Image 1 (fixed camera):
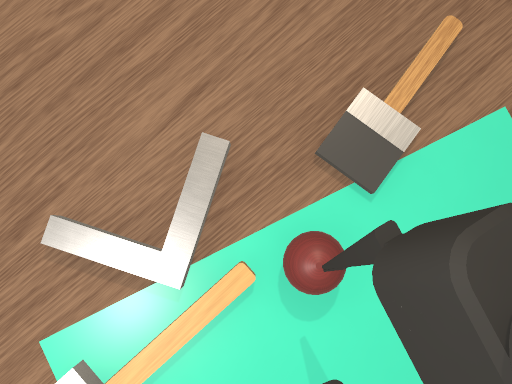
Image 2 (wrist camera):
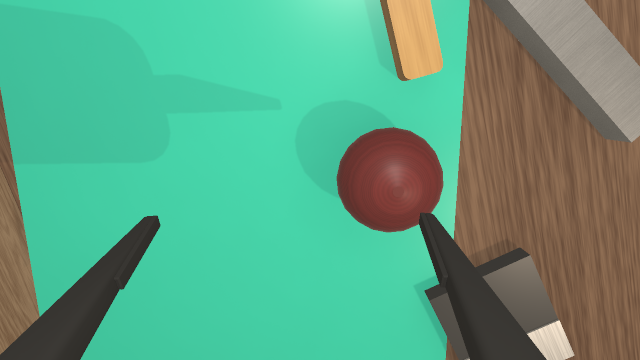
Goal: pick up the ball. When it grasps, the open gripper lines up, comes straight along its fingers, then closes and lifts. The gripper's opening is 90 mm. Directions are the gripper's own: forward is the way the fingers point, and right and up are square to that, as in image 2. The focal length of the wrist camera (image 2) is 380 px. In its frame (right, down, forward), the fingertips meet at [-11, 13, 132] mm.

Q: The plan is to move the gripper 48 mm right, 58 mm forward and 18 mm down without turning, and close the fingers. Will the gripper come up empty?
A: No

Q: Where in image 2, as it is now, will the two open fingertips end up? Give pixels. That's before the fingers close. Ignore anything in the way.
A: [306, 175] and [487, 173]
